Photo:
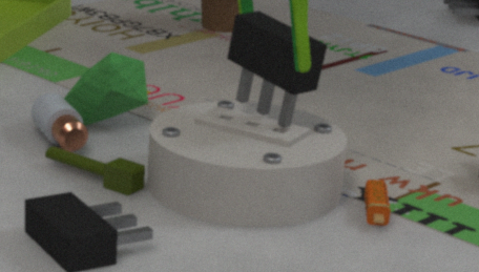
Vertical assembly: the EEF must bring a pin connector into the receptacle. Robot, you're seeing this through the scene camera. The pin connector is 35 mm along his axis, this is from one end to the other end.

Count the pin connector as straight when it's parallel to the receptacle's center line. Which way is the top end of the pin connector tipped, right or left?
It's tipped right.
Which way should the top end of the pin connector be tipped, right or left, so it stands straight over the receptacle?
It should be tipped left.
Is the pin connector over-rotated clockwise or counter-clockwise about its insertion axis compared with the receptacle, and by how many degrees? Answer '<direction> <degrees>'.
clockwise 16.4
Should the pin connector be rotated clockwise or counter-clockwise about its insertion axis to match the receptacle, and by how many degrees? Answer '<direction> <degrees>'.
counter-clockwise 16.4
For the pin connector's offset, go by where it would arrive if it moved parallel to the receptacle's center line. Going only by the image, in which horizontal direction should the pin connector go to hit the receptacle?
Leftward
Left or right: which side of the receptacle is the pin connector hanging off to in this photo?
right
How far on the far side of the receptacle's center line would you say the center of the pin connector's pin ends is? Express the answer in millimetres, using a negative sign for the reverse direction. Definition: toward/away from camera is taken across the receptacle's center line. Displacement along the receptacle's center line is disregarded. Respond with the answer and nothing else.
6.6
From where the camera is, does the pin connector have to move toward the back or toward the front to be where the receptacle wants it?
front
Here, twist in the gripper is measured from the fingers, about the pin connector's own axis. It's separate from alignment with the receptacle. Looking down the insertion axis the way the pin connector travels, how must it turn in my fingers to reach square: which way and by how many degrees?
Clockwise, 17.4 degrees
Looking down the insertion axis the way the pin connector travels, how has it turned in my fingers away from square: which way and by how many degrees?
Counterclockwise, 17.4 degrees
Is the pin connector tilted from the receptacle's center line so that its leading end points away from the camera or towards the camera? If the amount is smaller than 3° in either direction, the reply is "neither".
away
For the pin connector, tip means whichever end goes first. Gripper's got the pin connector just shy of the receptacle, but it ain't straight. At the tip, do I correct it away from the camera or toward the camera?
Toward
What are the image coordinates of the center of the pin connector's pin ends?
[262, 112]
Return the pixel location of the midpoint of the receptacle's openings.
[252, 122]
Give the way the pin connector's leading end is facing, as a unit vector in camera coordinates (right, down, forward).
[-0.13, 0.86, 0.49]
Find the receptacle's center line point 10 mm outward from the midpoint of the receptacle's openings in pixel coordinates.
[254, 98]
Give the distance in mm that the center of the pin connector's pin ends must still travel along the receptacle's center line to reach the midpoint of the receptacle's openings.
2.1 mm
